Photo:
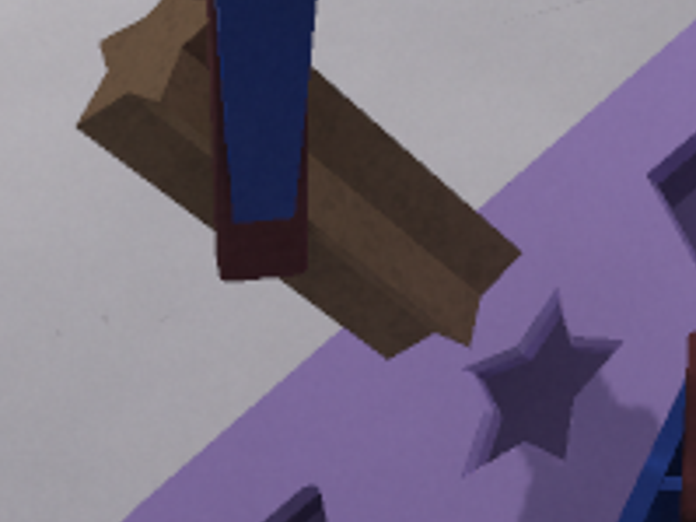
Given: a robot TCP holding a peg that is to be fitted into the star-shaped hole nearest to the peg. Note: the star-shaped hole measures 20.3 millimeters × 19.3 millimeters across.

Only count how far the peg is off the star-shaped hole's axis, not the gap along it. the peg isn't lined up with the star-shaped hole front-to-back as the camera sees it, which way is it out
back, away from the camera

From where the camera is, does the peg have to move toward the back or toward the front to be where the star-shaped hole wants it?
front

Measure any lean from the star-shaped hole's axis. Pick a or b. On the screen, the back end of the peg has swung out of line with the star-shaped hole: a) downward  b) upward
b

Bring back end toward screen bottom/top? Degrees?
Toward screen bottom, 3°

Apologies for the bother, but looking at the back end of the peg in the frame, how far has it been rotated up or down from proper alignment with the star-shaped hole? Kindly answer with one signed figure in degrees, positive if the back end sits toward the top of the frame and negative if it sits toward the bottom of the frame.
+3°

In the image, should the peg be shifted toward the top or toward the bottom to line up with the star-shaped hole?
Toward the bottom

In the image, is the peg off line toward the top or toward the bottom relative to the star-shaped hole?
Toward the top

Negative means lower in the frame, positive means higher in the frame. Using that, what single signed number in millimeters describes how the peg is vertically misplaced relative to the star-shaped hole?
+3 mm
